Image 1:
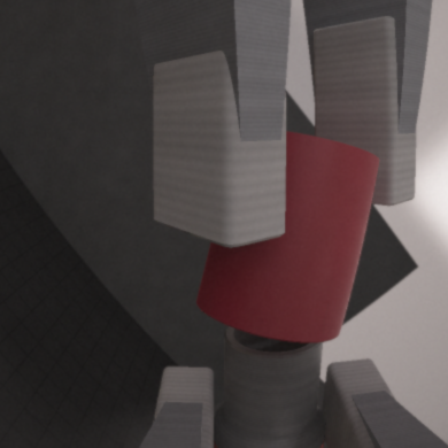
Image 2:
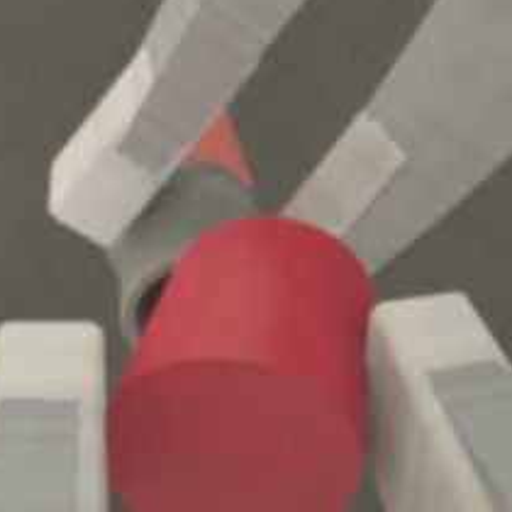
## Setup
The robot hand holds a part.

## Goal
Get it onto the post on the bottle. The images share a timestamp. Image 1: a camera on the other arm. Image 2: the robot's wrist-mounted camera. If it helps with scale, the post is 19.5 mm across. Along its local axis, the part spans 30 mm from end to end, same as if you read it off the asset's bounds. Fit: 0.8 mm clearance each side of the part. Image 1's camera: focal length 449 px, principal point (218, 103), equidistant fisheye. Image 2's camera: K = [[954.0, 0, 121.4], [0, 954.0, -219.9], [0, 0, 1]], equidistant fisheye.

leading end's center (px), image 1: (267, 318)
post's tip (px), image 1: (274, 332)
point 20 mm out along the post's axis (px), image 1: (277, 237)
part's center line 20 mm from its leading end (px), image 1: (295, 205)
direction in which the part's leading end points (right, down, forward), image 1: [-0.23, 0.95, -0.20]
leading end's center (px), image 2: (271, 304)
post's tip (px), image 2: (196, 316)
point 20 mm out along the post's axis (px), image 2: (210, 409)
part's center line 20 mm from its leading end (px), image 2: (244, 400)
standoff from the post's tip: 8 mm
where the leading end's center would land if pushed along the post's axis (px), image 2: (261, 271)
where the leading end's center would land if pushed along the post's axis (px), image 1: (266, 358)

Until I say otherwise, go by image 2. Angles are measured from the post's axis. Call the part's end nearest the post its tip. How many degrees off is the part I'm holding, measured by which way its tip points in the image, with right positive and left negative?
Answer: 16°

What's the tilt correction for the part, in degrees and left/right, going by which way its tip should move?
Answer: 16° left

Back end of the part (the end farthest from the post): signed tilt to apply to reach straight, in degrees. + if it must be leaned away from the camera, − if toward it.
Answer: 4°

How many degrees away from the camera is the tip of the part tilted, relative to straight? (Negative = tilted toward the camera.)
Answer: 4°

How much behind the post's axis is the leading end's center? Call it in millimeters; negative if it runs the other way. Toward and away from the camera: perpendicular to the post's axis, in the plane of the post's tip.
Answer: -5

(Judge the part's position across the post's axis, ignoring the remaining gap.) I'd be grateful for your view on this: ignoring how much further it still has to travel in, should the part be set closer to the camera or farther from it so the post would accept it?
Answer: farther
